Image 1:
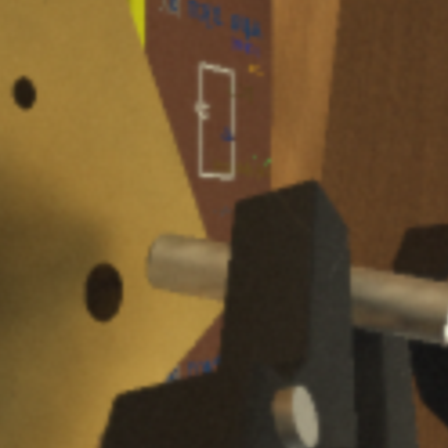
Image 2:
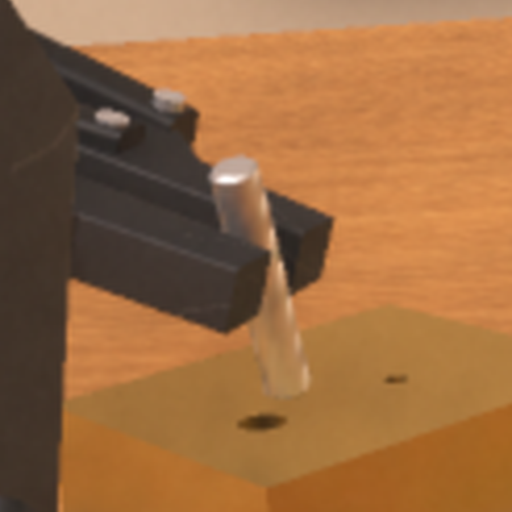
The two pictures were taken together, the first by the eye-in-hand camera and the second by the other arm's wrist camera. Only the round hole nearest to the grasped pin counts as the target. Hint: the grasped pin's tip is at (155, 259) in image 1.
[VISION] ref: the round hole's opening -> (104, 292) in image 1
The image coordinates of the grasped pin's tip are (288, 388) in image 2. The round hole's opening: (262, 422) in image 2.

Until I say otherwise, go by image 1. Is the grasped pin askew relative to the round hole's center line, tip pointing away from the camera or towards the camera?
Towards

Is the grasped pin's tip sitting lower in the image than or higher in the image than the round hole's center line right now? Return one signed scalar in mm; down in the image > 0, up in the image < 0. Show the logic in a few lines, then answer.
Tip at (155, 259), round hole at (104, 292)
Gap along the axis ≈ 5.1 mm
Pushed straight in, it lands at (117, 259)
Its miss has a component of 33.8 px up in the image
Scale that way ≈ 9.15 px/mm
Offset = 33.8 / 9.15 = 3.7 mm
Answer: -3.7

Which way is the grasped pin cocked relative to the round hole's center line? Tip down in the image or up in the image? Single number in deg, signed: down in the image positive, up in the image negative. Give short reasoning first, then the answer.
Tip at (155, 259)
30 mm back along its center line: (427, 310)
If it were straight, that would be at (410, 263)
The difference has a component of 46.4 px down in the image
At about 10.07 px/mm, that's 46.4 / 10.07 = 4.6 mm
Its rear end leans asin(4.6 / 30) = 9° that way, so its tip points up in the image
Answer: -9

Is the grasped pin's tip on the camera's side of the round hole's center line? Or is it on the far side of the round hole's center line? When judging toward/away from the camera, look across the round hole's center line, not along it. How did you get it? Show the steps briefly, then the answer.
Image 1: tip at (155, 259), round hole at (104, 292)
Image 2: tip at (288, 388), round hole at (262, 422)
Let g be the gap along the axis, d the offset away from image 1's camera, and s the offset downward in image 1
s ≈ -3.7 mm
In image 1 it looks 5.3 mm out along the axis: 0.78 g + 0.63 d + 0.01 s = 5.3
In image 2 it looks 4.2 mm out along the axis: 0.95 g - 0.32 d - 0.01 s = 4.2
Solving: g = 5.1 mm, d = 2.1 mm
Answer: Far side
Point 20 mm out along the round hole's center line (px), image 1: (262, 297)
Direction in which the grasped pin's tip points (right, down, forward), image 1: [-0.96, -0.18, 0.21]
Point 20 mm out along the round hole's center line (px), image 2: (250, 277)
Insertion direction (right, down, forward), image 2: [0.08, 0.93, 0.36]
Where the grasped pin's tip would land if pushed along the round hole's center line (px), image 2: (291, 425)

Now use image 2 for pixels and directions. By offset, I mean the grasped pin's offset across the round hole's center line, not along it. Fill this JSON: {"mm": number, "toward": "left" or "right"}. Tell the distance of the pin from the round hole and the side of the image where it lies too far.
{"mm": 3.8, "toward": "right"}

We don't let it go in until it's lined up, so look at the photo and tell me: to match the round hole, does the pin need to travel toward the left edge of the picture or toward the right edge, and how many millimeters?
Toward the left edge, 3.8 mm
